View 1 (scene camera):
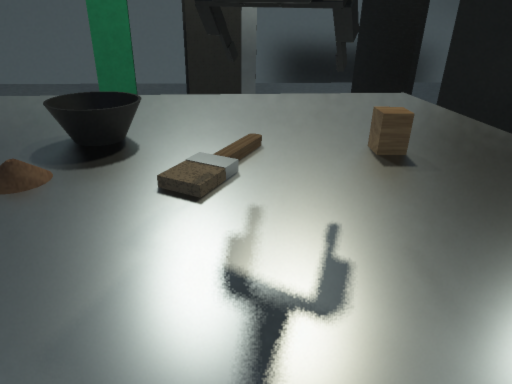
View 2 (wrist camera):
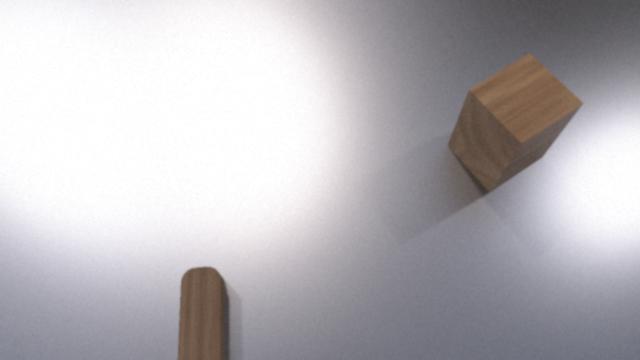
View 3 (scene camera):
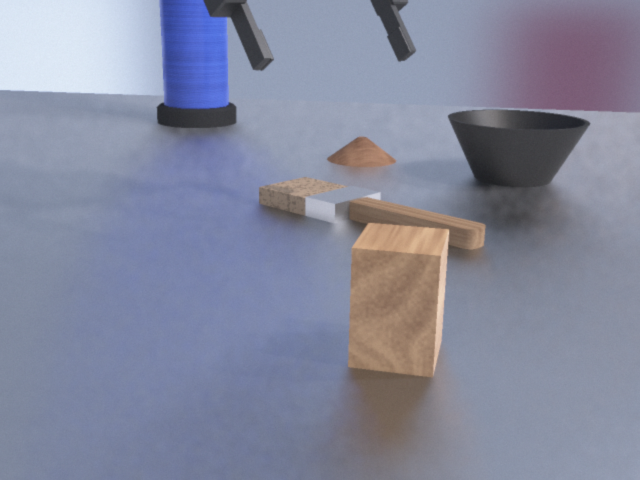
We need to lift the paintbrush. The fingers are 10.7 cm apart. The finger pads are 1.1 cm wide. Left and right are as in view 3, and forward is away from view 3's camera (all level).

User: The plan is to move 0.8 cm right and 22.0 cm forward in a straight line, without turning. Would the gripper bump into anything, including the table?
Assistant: No.
